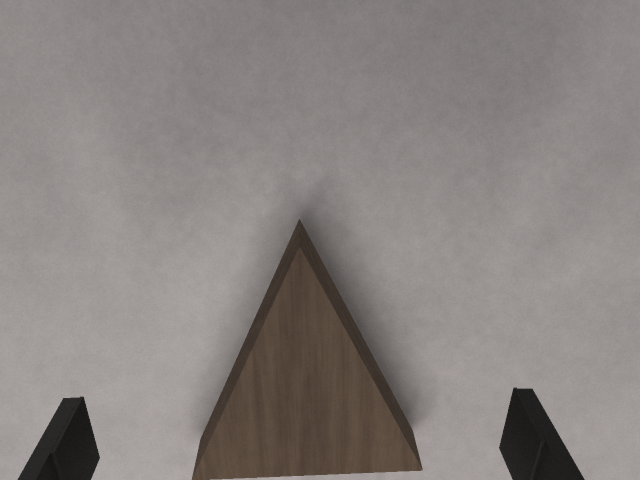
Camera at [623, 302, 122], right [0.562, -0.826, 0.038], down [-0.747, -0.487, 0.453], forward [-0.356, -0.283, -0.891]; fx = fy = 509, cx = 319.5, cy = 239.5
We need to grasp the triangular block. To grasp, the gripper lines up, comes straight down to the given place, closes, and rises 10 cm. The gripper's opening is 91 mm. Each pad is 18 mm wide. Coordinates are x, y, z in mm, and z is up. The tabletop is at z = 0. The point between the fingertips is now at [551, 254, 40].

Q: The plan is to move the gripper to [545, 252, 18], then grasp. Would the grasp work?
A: No.
